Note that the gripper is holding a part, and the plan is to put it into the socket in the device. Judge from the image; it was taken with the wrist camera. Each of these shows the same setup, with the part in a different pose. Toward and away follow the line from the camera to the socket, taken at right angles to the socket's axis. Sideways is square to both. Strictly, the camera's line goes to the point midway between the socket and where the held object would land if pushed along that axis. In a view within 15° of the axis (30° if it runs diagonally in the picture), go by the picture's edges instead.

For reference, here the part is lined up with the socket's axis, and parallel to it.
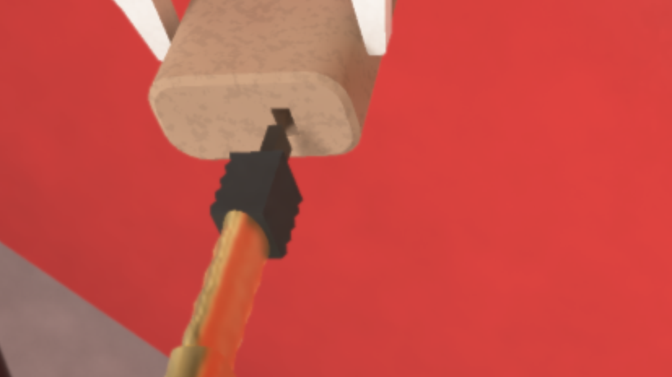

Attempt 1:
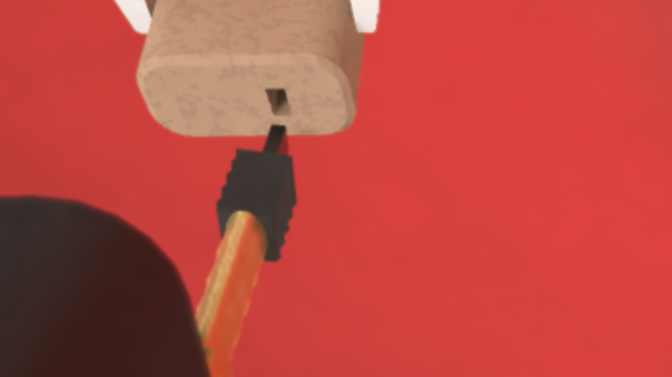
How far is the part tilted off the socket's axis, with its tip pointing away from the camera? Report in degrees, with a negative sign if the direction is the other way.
2.5
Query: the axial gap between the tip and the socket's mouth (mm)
3.6

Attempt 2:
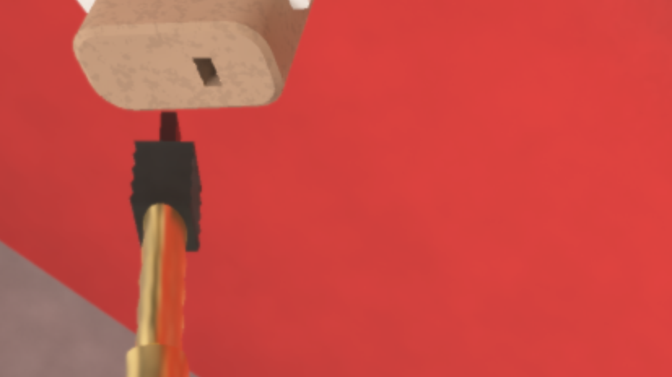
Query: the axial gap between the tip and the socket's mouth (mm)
11.7

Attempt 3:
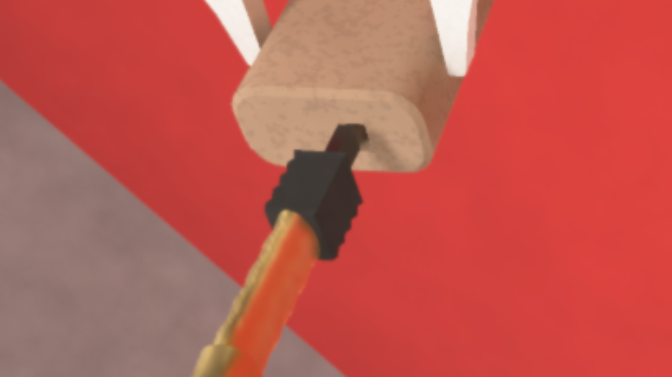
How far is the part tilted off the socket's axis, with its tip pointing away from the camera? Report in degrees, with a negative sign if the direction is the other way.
-0.8
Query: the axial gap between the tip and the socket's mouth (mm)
2.7

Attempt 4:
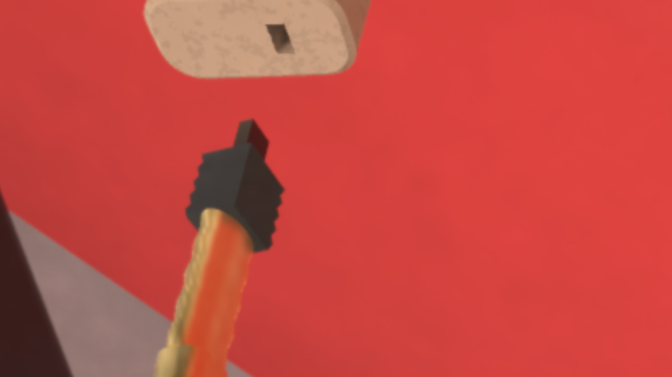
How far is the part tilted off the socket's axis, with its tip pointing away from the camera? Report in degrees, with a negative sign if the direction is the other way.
1.6
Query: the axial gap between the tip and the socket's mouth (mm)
10.7

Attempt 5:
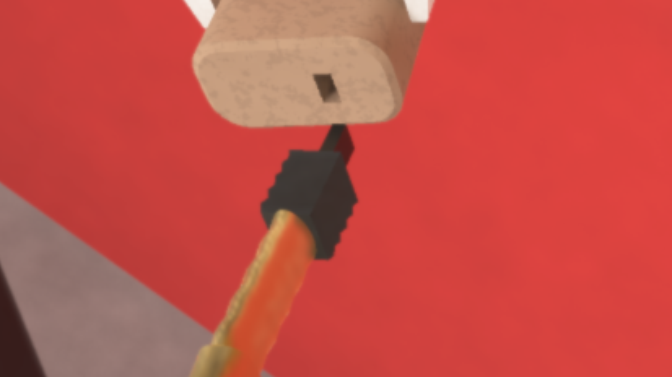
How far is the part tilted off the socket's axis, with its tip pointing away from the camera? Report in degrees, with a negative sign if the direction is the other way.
-3.0
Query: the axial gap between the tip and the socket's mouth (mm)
5.0

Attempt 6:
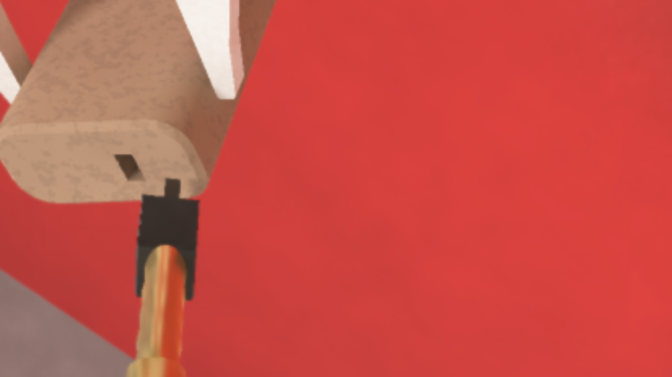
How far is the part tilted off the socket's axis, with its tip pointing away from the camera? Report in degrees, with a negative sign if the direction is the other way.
15.2
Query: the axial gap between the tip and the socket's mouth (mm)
2.5

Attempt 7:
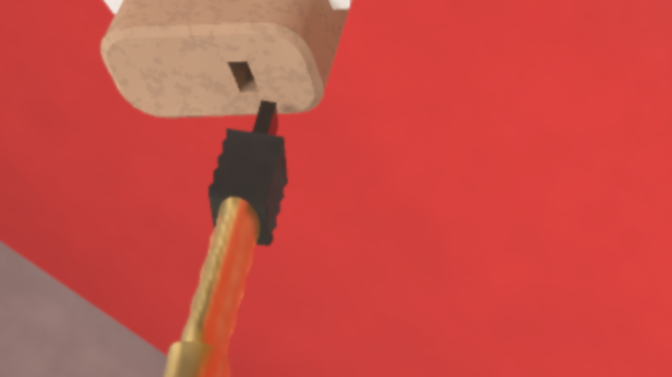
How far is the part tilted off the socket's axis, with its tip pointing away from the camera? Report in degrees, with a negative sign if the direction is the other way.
-3.7
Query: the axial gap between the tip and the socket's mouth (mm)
2.1
